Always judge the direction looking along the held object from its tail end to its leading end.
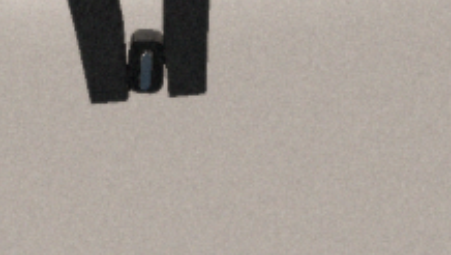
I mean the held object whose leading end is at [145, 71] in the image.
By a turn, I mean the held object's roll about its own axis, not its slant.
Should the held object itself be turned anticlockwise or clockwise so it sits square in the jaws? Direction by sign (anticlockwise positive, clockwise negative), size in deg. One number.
-9
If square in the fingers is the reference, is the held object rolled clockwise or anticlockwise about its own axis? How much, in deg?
anticlockwise, 9°
